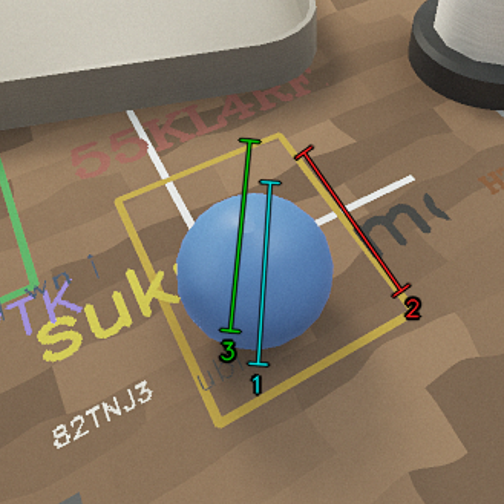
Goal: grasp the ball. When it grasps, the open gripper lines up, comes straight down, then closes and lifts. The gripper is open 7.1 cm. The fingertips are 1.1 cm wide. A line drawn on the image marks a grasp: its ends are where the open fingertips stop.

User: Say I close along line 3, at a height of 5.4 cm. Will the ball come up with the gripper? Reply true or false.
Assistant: false
